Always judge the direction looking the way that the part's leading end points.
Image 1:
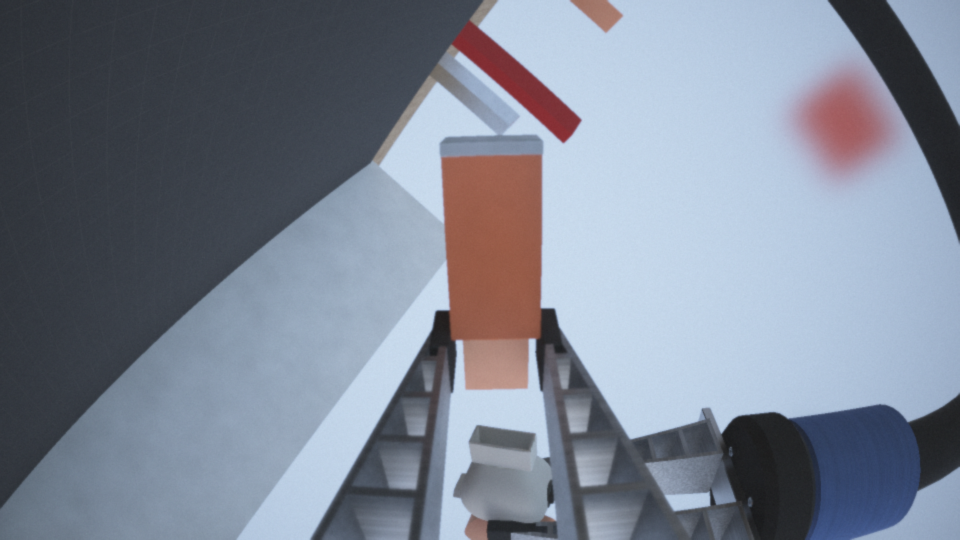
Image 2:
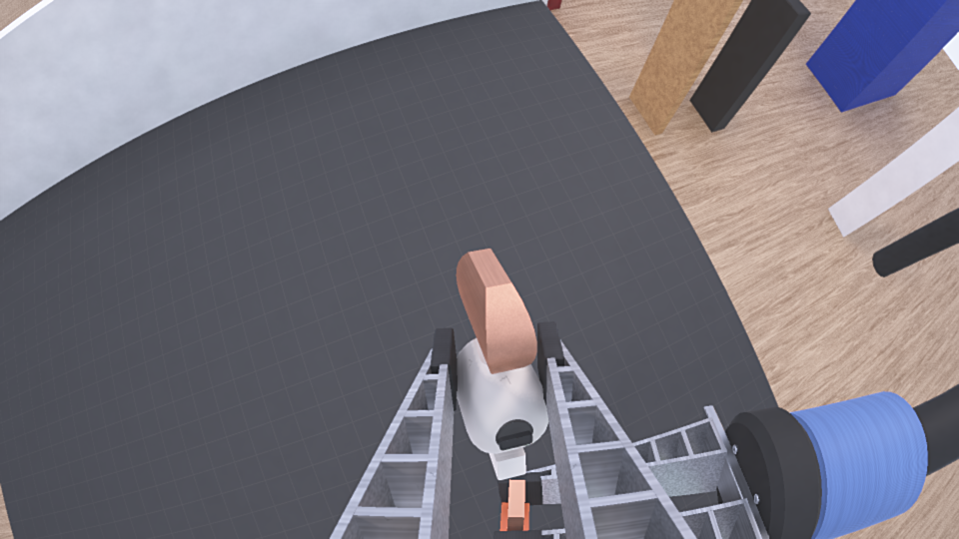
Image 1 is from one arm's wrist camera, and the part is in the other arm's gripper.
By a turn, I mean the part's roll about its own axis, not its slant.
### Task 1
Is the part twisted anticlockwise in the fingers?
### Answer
yes
